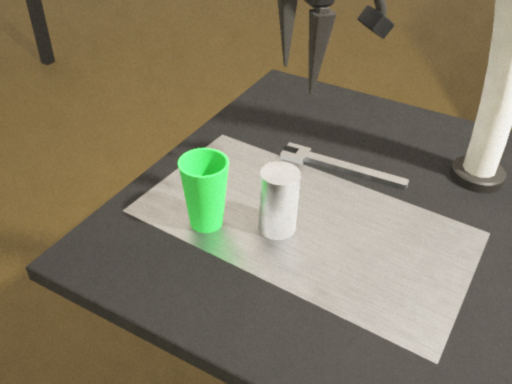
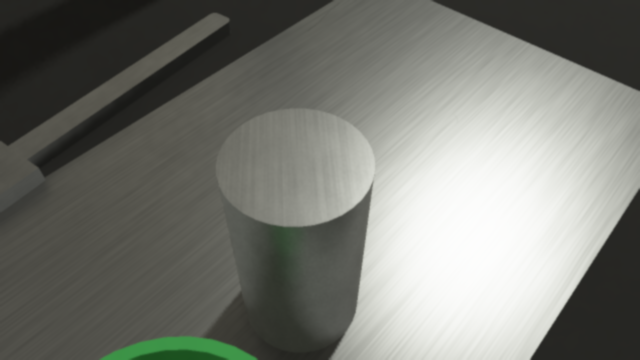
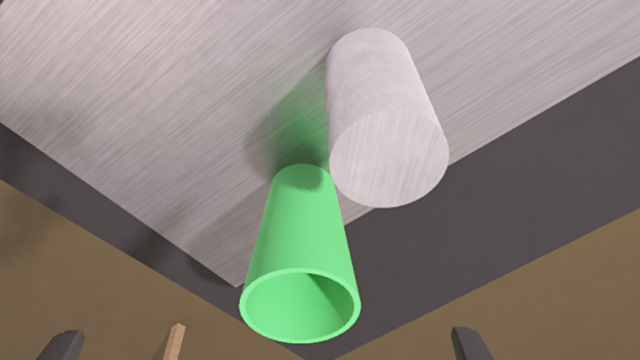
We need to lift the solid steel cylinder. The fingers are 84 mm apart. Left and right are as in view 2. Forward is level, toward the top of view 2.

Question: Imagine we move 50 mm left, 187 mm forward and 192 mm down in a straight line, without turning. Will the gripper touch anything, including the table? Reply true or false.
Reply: false
